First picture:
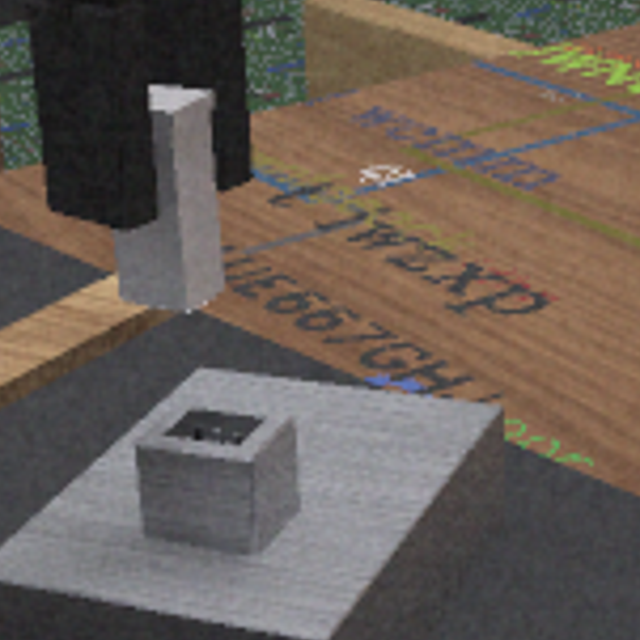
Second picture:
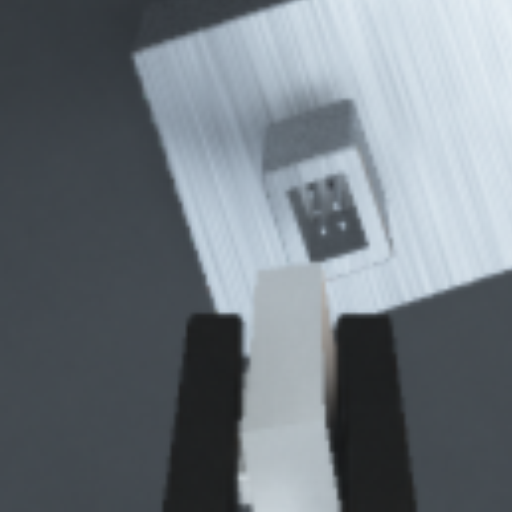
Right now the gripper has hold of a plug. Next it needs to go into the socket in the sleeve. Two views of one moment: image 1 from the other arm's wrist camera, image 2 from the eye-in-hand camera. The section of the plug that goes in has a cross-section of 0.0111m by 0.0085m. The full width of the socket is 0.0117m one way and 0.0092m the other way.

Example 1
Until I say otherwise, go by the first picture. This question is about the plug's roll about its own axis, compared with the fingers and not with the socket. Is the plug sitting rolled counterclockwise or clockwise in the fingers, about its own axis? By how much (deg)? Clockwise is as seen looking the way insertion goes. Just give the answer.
9.4° counterclockwise
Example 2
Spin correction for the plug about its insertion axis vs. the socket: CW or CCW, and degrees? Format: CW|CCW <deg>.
CCW 8.9
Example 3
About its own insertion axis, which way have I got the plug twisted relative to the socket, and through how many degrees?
Clockwise, through 8.9 degrees.
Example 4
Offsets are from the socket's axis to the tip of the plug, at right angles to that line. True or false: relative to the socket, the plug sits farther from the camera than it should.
False
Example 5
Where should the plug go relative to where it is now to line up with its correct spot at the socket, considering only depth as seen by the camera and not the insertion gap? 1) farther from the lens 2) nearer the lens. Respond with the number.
1
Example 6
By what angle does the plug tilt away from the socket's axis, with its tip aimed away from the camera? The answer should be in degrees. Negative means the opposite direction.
0.8
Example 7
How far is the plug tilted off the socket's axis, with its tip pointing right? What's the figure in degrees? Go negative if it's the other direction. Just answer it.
0.5
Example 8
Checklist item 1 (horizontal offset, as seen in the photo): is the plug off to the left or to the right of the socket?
Left
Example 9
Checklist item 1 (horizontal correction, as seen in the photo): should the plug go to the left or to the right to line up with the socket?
Right
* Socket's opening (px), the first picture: (214, 426)
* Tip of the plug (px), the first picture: (172, 296)
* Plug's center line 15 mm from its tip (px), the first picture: (162, 190)
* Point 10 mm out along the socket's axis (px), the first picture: (209, 360)
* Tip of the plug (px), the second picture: (295, 306)
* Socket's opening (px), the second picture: (327, 218)
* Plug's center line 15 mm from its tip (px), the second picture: (293, 394)
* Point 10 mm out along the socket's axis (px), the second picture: (330, 261)
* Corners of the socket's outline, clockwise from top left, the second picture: (286, 190), (344, 171), (369, 246), (310, 266)
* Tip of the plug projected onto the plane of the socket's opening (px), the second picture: (294, 212)
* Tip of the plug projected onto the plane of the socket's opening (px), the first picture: (185, 437)
